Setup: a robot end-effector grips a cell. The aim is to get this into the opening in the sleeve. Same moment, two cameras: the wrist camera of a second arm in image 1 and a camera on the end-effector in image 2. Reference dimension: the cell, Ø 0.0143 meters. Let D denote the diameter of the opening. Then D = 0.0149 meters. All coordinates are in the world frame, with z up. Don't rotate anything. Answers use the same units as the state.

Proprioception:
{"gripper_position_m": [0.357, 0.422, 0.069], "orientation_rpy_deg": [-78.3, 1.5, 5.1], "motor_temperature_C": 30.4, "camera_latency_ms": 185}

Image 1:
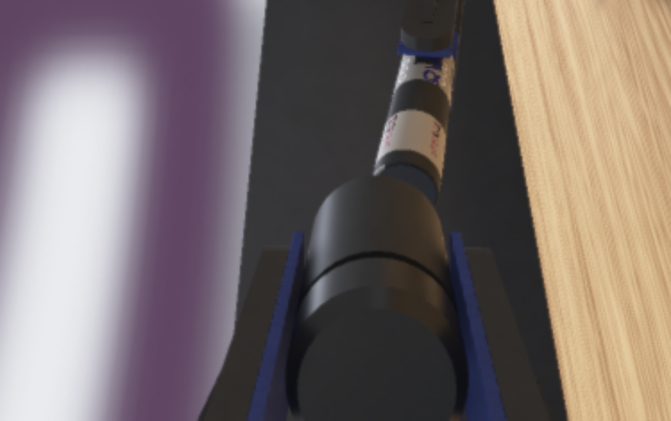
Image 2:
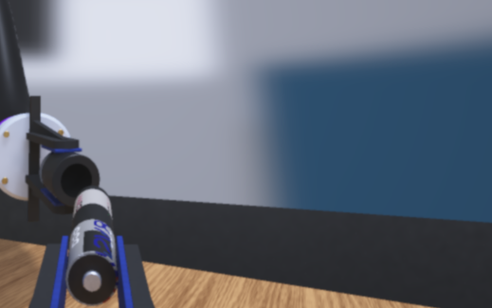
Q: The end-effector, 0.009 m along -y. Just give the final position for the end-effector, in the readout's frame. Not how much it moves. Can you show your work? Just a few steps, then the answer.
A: Now at [0.357, 0.422, 0.069]
Move by [0.000, -0.009, 0.000]
x: 0.357 + 0.000 = 0.357
y: 0.422 - 0.009 = 0.413
z: 0.069 + 0.000 = 0.069
Final answer: [0.357, 0.413, 0.069]
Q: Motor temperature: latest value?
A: 30.4 C
